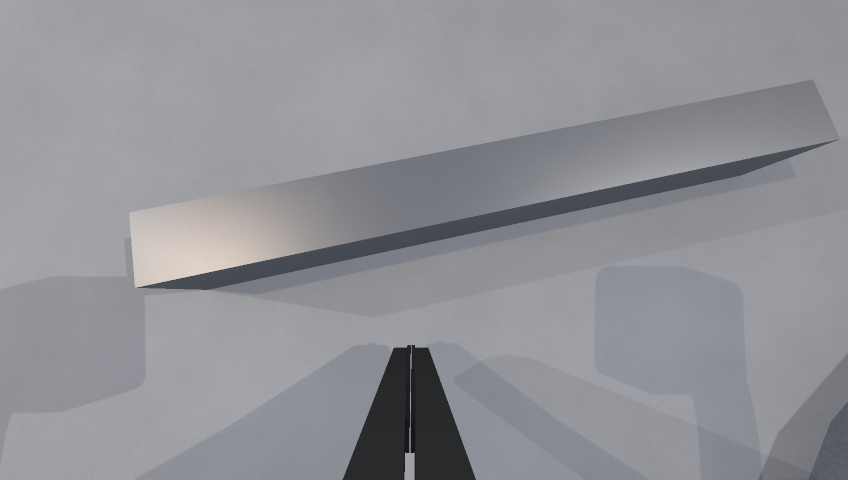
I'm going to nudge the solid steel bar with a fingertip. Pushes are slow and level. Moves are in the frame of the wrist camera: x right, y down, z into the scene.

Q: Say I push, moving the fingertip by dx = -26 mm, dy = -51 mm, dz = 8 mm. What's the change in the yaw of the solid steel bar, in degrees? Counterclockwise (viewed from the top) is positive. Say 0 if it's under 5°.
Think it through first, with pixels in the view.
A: The push goes from (411, 360) to (330, 186).
In the view, it goes mostly up.
The center of mass is at (494, 190).
The push's line passes left of the center of mass.
Pushing up, left of the center of mass, turns it clockwise.
Answer: -15
